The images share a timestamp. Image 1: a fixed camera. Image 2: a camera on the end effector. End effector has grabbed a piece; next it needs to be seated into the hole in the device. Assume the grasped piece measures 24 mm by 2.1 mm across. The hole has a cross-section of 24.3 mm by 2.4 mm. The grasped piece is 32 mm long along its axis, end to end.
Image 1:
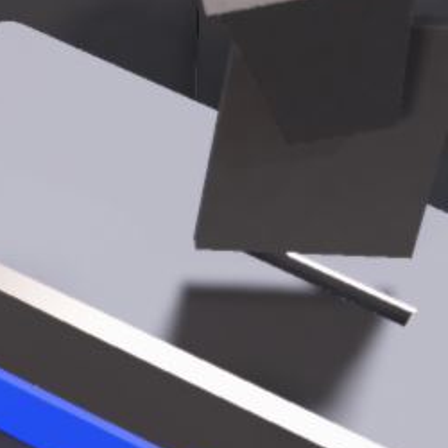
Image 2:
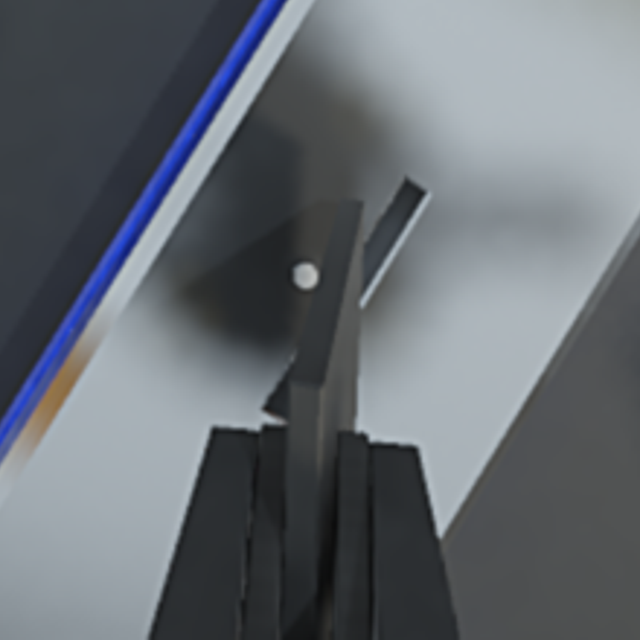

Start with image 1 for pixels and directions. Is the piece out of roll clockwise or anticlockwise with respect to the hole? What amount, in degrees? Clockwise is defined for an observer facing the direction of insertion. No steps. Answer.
Anticlockwise, 30°
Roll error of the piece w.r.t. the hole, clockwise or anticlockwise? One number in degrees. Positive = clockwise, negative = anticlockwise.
-30
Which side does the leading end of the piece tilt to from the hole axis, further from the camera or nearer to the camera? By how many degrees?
Nearer, 7°
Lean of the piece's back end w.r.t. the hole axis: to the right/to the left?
Left
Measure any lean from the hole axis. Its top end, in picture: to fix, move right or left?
right
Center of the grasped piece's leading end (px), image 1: (302, 248)
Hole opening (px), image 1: (308, 271)
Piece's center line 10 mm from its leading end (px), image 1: (318, 180)
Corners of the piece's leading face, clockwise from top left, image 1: (193, 238), (408, 246), (411, 259), (195, 251)
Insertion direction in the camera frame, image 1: [-0.05, 0.63, 0.77]
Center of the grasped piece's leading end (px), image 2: (347, 338)
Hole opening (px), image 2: (346, 301)
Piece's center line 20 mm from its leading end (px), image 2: (321, 474)
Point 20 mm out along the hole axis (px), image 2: (359, 423)
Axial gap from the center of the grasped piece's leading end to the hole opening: 3.9 mm
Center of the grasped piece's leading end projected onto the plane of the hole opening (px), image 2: (345, 318)
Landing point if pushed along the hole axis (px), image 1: (295, 271)
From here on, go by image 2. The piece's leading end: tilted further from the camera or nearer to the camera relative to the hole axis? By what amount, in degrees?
Further, 1°
